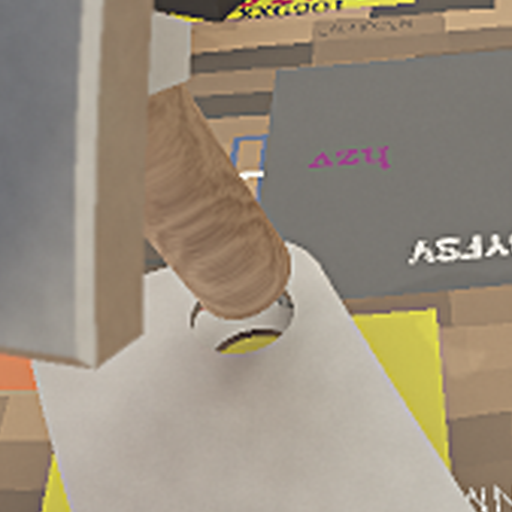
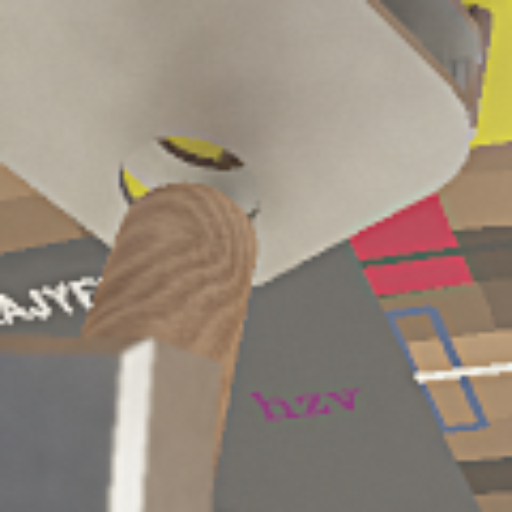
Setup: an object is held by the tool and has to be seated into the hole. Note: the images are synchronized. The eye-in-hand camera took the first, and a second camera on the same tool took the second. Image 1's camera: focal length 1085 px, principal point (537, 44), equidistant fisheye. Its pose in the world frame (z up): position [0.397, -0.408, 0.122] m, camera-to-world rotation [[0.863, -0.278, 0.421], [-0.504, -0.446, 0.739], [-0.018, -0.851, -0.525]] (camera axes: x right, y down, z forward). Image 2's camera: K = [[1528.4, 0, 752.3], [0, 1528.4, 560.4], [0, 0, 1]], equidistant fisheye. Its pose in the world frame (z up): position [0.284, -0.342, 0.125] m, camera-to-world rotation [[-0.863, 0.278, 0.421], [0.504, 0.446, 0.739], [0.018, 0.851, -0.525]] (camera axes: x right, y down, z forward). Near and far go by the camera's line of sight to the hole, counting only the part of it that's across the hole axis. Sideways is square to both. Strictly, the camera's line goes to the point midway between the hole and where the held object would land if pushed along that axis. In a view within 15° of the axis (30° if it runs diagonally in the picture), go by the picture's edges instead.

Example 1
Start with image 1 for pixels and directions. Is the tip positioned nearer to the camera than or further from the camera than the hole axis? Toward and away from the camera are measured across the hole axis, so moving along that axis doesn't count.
Further
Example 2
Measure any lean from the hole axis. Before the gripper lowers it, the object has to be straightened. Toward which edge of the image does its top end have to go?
Right
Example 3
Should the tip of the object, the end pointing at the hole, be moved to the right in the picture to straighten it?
No
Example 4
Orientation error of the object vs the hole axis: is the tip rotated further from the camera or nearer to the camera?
Further
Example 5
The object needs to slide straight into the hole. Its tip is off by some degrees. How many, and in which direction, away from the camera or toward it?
12.2 degrees, away from the camera.
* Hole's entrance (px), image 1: (241, 314)
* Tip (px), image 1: (242, 273)
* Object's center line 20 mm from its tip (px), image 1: (199, 214)
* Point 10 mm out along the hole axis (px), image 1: (231, 275)
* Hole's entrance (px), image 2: (189, 190)
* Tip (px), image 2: (187, 246)
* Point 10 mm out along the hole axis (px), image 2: (173, 244)
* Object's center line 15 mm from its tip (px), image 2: (170, 304)
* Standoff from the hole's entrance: 5.9 mm
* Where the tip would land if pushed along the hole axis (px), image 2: (196, 215)
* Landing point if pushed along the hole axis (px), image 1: (248, 296)
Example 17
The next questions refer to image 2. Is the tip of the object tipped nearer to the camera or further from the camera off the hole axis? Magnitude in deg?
18.4° further
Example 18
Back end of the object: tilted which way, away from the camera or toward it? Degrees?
Toward the camera, 18.4°
